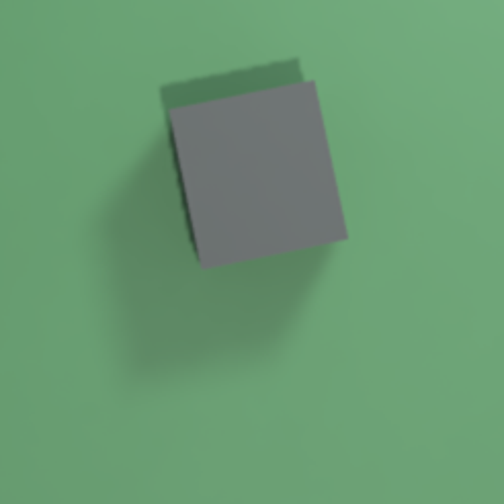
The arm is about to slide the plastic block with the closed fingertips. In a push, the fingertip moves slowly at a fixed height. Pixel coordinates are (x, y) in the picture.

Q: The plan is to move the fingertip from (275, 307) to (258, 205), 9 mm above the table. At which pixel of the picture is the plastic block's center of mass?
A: (256, 177)

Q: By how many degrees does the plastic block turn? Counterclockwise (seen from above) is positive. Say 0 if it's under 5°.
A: 0
